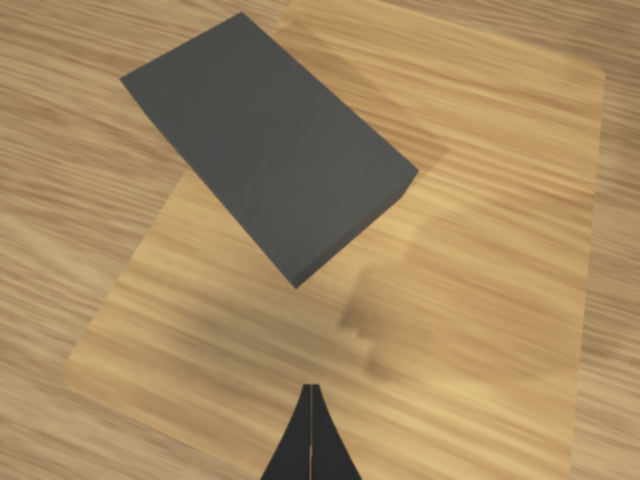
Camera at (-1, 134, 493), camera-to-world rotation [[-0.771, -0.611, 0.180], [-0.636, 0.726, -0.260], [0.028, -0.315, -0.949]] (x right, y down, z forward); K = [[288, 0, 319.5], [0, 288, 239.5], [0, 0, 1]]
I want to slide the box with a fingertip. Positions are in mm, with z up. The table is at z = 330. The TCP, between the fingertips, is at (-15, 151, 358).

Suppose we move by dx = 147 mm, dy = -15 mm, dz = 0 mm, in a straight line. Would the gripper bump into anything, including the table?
No.

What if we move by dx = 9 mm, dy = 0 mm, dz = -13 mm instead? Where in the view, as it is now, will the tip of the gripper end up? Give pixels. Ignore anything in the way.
(296, 373)

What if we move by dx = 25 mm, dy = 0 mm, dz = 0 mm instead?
(268, 351)

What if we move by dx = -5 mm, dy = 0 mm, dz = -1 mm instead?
(320, 399)
